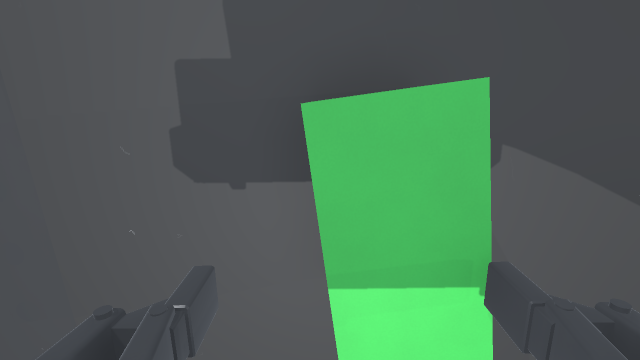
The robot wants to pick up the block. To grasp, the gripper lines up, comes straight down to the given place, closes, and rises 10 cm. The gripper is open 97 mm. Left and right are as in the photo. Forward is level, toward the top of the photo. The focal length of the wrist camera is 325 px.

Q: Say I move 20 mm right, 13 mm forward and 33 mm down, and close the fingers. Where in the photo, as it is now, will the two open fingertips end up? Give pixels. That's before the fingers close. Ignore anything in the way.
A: [281, 221] and [495, 218]

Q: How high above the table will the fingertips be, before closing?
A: 57 mm

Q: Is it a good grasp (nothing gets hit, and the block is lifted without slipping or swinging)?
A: Yes

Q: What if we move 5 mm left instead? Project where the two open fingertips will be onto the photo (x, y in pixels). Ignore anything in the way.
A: [203, 287] and [471, 283]

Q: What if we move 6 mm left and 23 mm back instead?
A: [206, 342] and [462, 339]

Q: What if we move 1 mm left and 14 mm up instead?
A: [200, 311] and [503, 307]

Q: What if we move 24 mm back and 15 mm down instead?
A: [232, 318] and [461, 315]

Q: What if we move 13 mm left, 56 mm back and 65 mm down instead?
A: [236, 310] and [398, 308]

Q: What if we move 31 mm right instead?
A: [303, 287] and [572, 283]
